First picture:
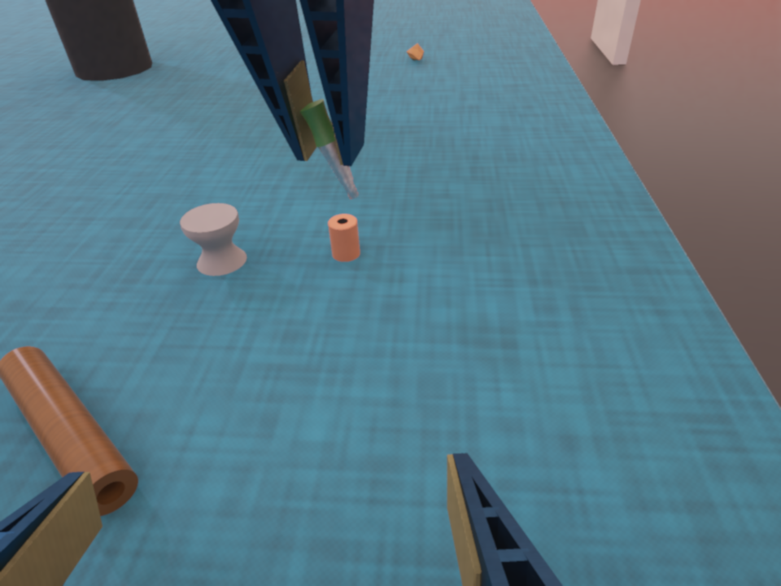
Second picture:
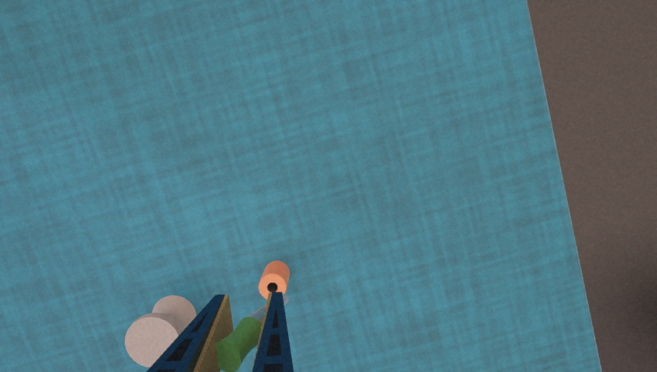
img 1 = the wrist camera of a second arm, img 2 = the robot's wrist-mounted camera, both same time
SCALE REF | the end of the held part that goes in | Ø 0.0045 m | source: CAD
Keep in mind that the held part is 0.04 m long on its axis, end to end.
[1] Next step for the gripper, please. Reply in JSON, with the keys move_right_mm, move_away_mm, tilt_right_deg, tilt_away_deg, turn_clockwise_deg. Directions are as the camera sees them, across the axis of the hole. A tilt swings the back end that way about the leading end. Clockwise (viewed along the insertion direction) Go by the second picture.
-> {"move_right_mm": -6.0, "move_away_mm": 2.5, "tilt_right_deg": 19, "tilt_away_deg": -7, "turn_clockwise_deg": 0}
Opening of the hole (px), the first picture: (342, 221)
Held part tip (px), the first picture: (354, 196)
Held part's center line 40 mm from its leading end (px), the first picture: (311, 106)
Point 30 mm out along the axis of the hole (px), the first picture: (335, 157)
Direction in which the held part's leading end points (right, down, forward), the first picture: [0.37, 0.78, 0.51]
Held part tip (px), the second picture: (283, 297)
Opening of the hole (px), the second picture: (272, 287)
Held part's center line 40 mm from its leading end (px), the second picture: (227, 356)
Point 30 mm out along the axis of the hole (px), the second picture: (261, 321)
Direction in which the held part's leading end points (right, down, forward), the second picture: [0.32, -0.14, 0.94]
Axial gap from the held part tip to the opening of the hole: 13 mm
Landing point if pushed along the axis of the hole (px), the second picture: (286, 285)
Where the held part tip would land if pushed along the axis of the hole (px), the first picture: (356, 222)
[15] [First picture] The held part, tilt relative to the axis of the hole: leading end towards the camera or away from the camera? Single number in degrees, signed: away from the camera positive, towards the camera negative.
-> -8
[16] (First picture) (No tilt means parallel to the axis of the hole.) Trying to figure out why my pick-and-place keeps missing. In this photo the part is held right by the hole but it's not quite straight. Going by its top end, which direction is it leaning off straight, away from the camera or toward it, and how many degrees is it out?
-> Away from the camera, 8°
